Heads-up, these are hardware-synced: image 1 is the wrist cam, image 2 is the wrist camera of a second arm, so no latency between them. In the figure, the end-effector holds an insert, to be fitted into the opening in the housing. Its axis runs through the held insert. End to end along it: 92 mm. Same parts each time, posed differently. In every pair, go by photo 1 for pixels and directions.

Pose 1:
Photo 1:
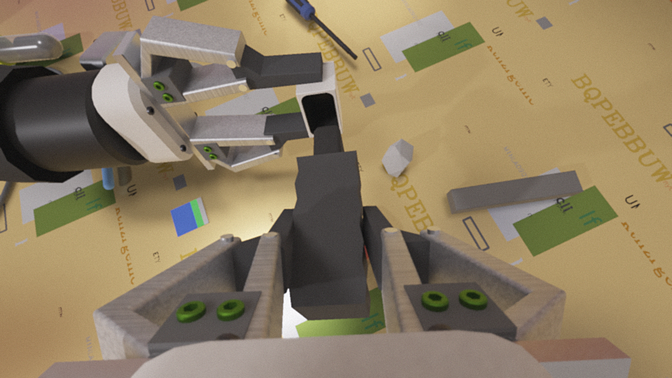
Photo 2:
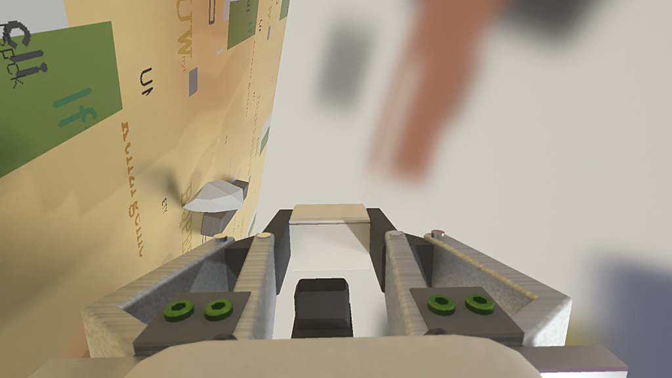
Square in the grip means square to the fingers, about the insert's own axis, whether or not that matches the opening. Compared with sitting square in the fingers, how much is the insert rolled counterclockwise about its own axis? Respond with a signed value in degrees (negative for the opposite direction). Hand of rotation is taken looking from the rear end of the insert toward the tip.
+8

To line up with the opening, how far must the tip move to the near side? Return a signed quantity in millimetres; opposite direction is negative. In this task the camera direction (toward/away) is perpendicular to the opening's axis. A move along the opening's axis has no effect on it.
+3.9

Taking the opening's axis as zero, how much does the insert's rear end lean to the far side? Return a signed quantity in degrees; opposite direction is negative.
0
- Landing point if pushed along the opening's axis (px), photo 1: (329, 120)

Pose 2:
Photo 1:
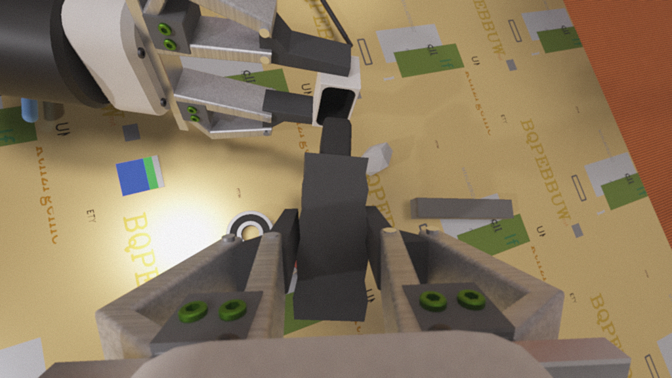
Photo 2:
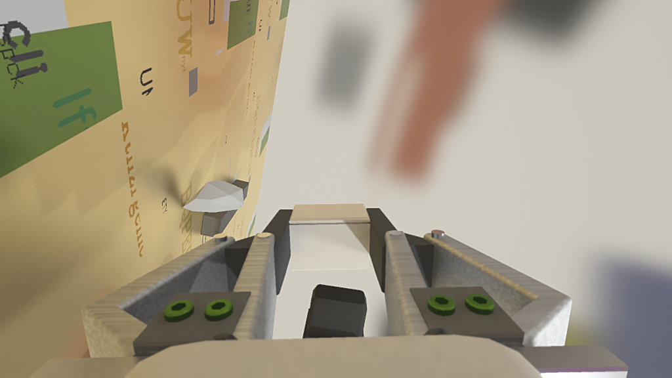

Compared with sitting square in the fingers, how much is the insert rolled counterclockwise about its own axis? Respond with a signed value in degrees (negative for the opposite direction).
-6

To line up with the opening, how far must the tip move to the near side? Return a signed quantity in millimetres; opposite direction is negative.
-4.9

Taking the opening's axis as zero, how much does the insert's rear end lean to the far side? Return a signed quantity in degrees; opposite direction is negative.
+8
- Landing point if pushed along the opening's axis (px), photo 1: (334, 103)

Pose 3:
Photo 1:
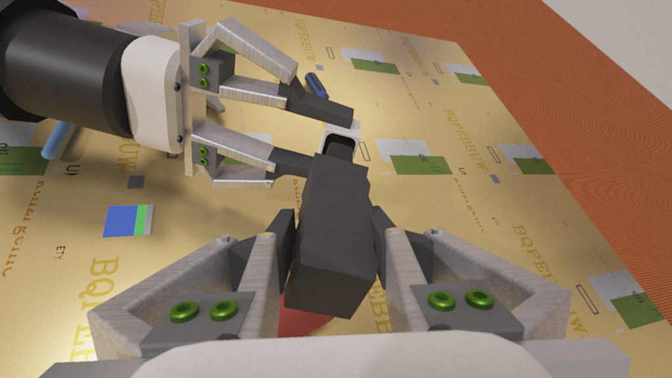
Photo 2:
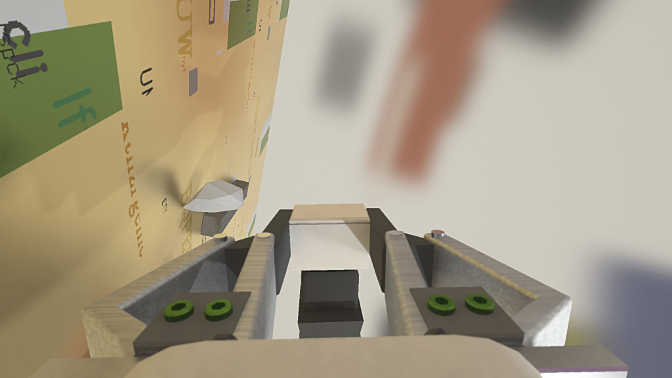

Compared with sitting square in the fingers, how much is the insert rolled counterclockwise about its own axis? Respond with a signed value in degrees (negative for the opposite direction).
-18

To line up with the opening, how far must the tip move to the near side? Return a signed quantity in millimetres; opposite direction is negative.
+0.3

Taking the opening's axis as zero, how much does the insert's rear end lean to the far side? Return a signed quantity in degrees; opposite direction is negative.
+1
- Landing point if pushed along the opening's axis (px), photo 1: (335, 158)

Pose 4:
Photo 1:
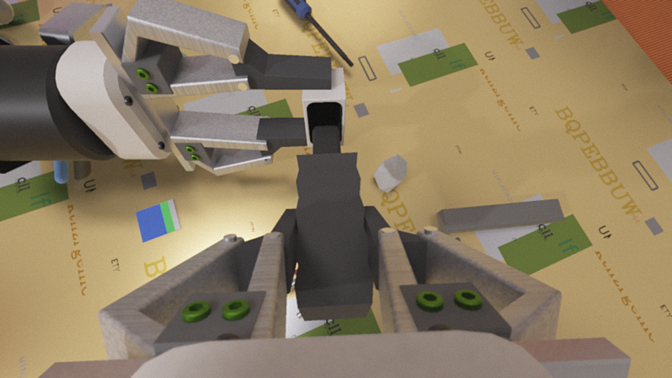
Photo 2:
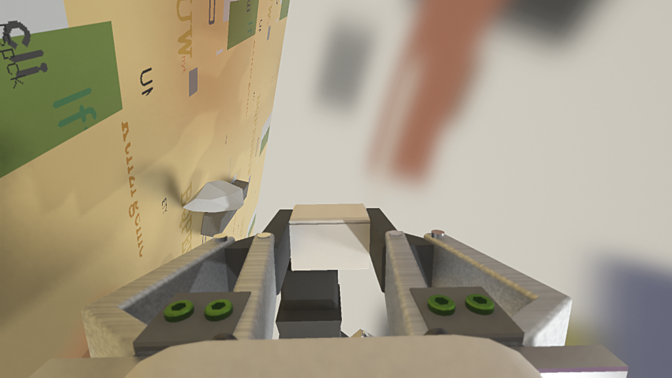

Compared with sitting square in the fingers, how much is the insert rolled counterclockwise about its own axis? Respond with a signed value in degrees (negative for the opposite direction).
0

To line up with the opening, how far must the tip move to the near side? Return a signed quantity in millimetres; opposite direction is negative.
+10.5

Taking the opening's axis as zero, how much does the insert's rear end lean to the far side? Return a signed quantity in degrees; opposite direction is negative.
0
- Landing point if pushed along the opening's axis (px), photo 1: (326, 138)
